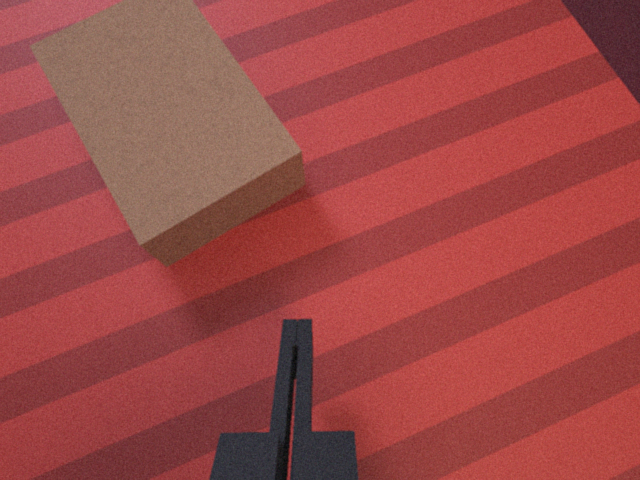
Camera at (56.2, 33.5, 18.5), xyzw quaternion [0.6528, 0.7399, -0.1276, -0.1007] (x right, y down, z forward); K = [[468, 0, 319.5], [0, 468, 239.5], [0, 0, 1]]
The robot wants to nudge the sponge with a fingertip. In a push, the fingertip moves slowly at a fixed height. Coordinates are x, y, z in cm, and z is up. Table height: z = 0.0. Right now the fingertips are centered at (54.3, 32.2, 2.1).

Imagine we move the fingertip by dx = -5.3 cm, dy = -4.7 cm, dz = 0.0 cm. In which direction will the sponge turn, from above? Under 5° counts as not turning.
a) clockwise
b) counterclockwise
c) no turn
c

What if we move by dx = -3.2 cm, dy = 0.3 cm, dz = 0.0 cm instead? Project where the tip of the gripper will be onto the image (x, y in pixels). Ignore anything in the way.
(318, 247)

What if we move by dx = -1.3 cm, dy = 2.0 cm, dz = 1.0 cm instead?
(362, 301)

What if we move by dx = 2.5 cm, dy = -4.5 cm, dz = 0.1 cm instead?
(153, 393)
